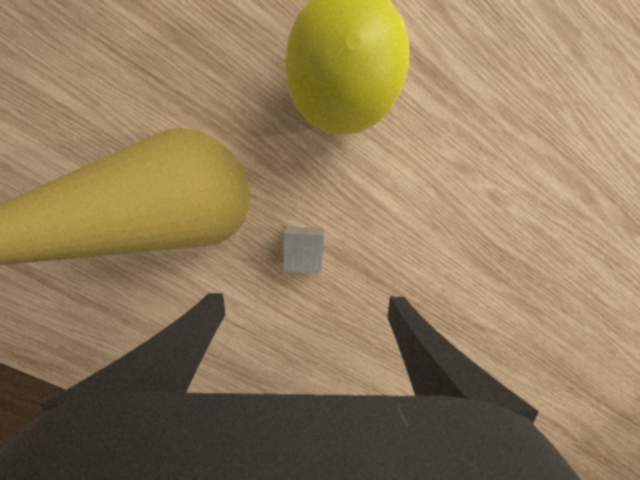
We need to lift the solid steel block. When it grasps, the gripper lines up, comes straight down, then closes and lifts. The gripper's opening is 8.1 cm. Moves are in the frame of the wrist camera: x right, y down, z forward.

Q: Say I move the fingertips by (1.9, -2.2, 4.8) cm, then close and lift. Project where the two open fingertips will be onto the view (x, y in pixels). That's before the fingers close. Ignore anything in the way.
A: (279, 253) and (395, 255)

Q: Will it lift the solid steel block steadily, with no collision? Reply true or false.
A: true
